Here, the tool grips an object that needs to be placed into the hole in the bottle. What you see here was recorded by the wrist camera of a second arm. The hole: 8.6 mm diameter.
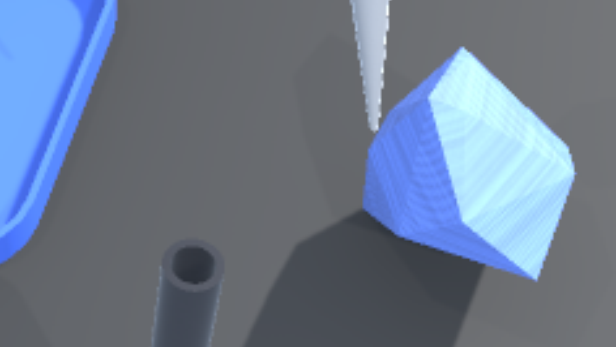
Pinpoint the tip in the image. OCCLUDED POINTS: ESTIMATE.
(373, 127)

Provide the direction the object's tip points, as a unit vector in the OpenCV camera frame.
[0.11, 0.51, 0.85]

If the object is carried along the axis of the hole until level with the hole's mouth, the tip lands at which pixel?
(357, 178)

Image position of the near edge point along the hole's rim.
(188, 283)

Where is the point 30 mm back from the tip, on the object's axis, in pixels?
(370, 16)

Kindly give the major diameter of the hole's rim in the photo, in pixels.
45 px

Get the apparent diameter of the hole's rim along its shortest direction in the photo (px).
37 px

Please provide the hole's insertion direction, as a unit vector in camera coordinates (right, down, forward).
[-0.11, 0.51, 0.85]

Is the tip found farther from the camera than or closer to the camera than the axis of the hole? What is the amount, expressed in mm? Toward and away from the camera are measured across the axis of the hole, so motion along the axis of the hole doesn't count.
farther, 30 mm

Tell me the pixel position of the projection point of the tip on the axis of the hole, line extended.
(201, 215)

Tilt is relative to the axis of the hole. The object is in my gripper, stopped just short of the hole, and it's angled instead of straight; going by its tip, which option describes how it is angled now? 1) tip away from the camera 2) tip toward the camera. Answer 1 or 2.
1

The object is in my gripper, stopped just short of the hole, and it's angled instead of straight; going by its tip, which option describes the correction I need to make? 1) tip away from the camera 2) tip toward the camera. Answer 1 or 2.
2

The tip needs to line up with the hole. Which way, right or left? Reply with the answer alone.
left

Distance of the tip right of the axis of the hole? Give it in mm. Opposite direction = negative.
27

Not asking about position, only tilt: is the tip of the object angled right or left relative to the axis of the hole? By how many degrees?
right, 12°

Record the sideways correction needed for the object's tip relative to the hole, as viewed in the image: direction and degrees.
Left, 12°

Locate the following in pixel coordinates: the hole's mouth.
(193, 264)
